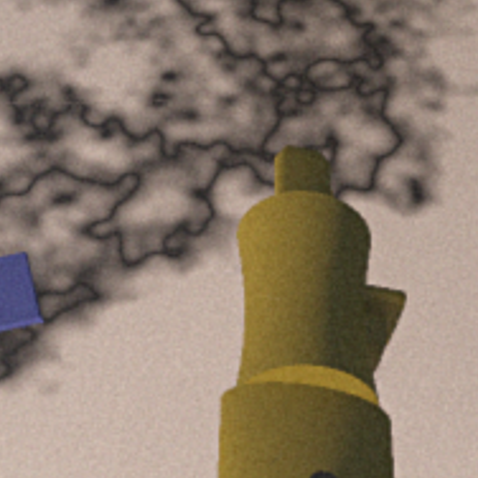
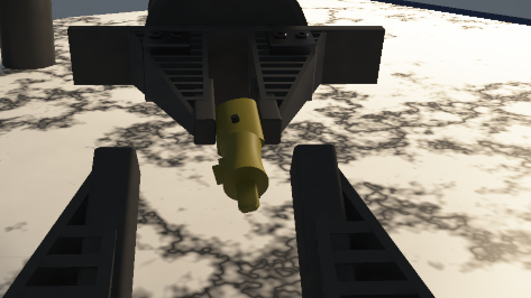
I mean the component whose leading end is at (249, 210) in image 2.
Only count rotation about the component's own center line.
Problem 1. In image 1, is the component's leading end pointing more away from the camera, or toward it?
away
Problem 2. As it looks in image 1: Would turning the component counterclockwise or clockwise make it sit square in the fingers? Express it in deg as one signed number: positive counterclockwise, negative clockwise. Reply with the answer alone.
+15
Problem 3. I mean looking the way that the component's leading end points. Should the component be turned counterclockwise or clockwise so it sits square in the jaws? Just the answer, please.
counterclockwise
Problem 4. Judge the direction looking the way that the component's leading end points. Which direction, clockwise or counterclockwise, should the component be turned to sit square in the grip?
counterclockwise
